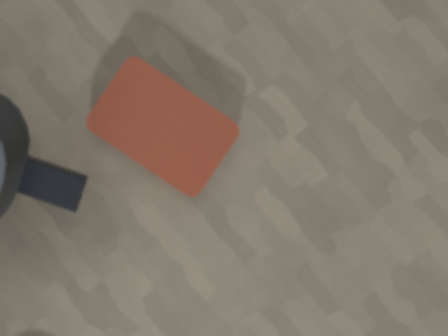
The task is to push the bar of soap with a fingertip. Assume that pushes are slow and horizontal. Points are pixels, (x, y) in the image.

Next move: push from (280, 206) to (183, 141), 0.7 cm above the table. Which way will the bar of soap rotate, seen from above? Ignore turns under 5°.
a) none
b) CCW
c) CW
a
